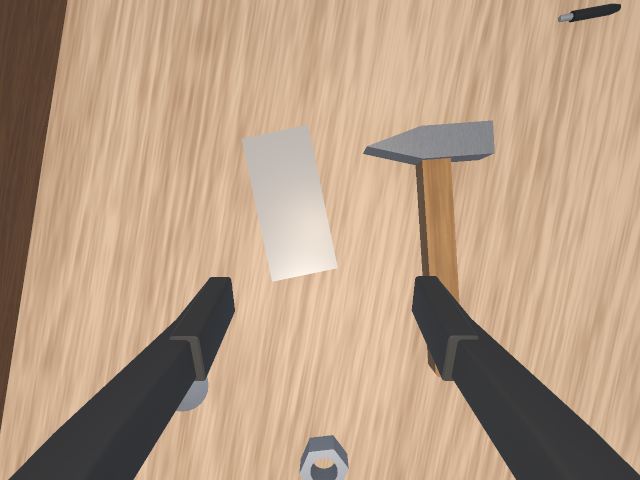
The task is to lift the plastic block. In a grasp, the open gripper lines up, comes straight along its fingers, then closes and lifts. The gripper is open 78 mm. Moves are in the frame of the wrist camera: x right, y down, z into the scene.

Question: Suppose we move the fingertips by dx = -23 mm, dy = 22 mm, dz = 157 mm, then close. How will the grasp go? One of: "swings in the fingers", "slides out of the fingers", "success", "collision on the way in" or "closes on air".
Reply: closes on air

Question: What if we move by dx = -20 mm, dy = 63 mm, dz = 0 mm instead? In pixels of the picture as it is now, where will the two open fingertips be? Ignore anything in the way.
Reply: (187, 440) and (366, 440)

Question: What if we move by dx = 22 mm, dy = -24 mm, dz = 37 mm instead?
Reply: (291, 239) and (434, 239)
